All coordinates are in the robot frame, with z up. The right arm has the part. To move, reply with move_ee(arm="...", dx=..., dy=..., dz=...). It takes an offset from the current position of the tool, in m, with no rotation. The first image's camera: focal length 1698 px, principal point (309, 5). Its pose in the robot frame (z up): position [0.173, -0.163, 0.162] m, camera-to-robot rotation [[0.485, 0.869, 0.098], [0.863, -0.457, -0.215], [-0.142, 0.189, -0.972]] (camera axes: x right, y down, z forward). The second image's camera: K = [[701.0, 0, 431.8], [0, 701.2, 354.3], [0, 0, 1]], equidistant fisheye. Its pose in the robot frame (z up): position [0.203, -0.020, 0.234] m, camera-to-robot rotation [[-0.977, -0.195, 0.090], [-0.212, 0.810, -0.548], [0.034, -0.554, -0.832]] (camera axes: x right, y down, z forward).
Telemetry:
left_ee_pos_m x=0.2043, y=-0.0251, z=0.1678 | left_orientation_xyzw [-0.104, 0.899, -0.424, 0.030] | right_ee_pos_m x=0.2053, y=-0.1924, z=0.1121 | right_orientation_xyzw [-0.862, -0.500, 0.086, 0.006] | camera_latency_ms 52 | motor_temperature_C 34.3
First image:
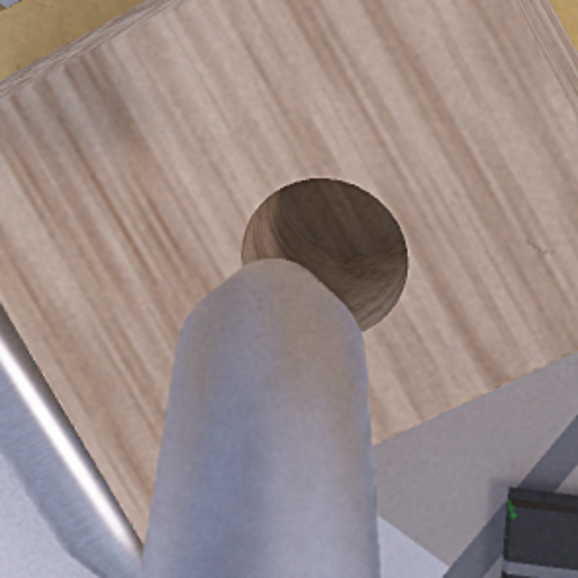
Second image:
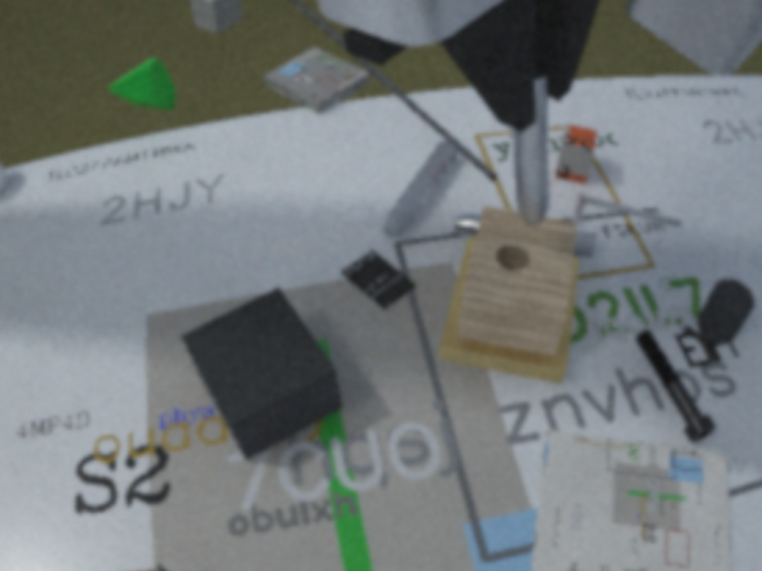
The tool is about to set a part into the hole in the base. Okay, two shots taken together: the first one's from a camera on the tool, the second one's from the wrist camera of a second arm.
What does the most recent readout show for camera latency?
52 ms

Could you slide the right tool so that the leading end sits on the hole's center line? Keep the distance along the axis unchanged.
move_ee(arm="right", dx=0.0047, dy=-0.0027, dz=0.0000)
